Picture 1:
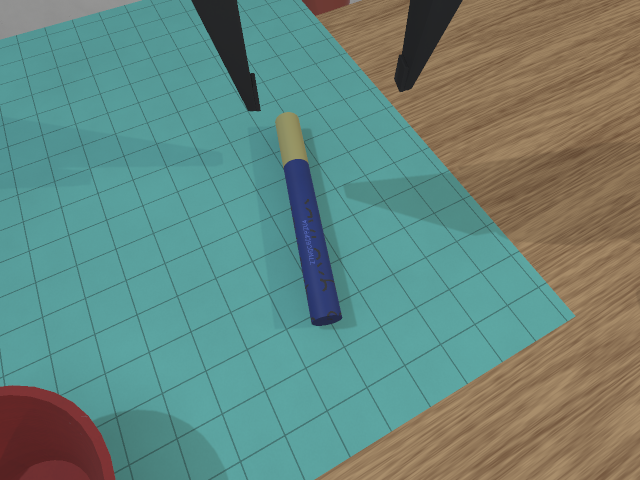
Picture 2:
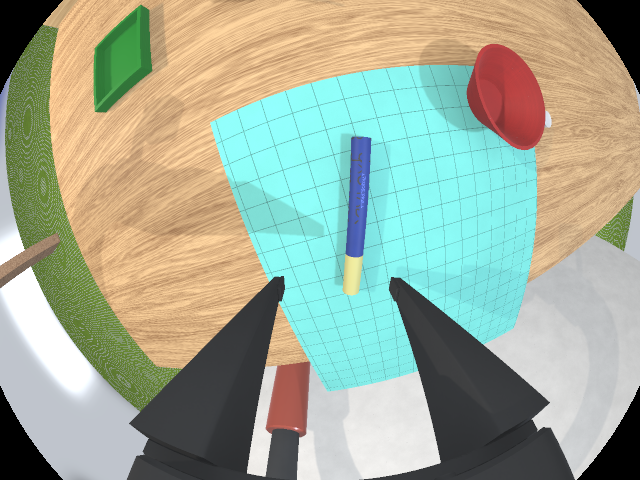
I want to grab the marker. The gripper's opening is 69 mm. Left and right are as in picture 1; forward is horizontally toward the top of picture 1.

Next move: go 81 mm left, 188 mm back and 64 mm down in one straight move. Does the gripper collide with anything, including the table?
Yes.
